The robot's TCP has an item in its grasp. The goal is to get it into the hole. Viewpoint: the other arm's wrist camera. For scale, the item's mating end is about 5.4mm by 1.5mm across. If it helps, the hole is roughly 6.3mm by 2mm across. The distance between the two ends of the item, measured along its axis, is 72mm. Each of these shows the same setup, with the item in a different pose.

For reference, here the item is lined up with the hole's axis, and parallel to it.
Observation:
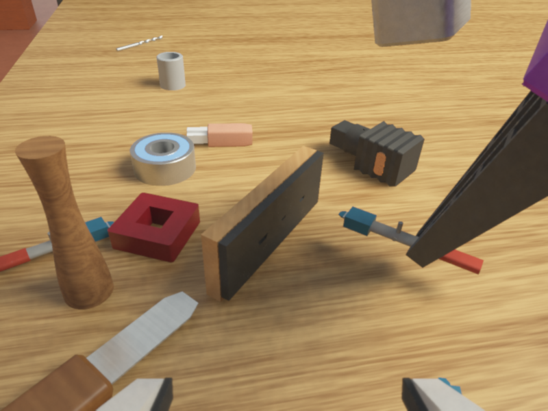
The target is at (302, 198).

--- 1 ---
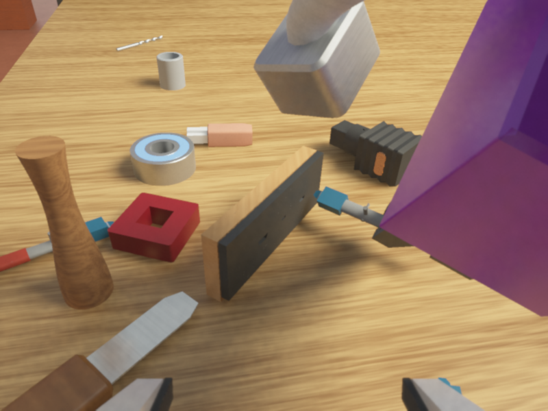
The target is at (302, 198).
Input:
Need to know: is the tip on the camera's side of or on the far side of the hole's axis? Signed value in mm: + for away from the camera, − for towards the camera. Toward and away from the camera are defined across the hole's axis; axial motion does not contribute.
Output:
8.6

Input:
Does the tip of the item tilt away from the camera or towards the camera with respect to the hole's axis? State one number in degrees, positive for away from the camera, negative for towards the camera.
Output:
2

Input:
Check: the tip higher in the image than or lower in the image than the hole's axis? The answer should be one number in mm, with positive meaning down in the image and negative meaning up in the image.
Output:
-5.5

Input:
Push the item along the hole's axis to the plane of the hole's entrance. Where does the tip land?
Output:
(310, 191)
